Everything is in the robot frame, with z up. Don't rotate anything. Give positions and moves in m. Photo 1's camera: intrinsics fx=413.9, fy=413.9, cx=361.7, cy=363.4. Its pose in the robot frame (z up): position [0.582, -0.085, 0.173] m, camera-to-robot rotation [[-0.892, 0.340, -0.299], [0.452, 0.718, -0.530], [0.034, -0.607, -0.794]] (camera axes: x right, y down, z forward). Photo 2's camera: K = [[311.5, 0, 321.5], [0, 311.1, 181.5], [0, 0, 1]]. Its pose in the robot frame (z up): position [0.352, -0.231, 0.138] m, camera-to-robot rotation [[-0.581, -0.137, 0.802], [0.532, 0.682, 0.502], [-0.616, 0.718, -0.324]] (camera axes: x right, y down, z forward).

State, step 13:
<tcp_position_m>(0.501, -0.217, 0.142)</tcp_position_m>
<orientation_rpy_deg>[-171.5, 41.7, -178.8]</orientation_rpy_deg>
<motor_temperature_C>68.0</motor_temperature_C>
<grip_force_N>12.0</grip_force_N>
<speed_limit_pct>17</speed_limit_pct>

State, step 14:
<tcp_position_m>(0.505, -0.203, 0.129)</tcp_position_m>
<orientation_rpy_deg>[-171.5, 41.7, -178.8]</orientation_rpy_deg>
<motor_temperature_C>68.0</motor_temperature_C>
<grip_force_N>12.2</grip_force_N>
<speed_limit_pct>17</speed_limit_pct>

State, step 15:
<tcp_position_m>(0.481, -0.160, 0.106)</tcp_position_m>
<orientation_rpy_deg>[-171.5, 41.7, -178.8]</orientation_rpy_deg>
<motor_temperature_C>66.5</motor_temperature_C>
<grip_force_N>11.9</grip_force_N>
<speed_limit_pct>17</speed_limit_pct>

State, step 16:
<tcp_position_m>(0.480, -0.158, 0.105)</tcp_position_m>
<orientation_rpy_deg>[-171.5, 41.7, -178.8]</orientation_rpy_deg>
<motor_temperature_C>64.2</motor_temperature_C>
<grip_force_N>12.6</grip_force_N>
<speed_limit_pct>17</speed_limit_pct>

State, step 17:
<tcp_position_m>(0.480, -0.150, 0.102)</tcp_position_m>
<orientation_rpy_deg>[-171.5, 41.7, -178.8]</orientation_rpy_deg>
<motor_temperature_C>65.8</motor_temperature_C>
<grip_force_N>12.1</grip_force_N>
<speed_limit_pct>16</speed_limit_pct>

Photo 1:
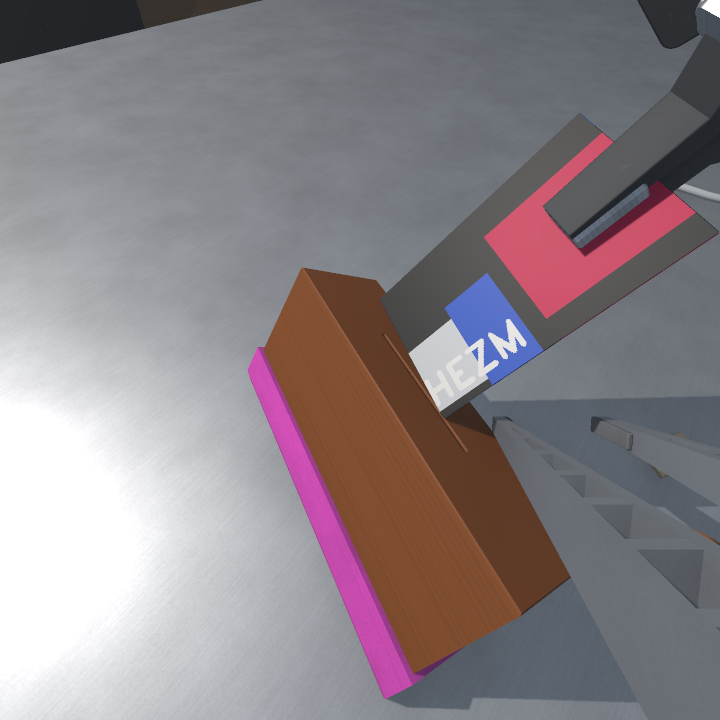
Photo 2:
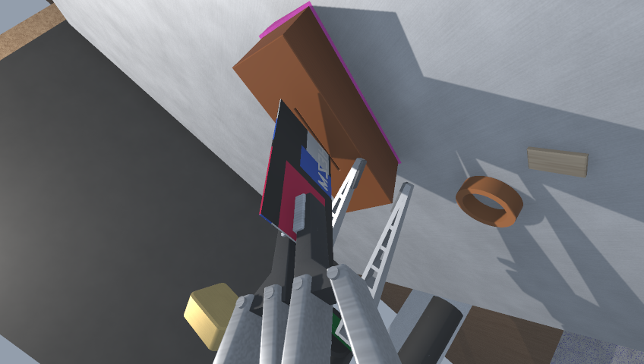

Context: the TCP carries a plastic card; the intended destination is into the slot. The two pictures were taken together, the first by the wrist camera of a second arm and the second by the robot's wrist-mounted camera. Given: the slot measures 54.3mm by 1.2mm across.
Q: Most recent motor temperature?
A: 65.8 C
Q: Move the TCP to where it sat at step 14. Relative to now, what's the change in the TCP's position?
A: (0.025, -0.053, 0.027)
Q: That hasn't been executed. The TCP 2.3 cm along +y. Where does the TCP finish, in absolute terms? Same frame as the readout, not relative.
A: (0.480, -0.127, 0.102)
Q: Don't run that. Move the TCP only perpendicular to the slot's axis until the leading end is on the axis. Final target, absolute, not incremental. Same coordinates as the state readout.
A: (0.480, -0.138, 0.102)
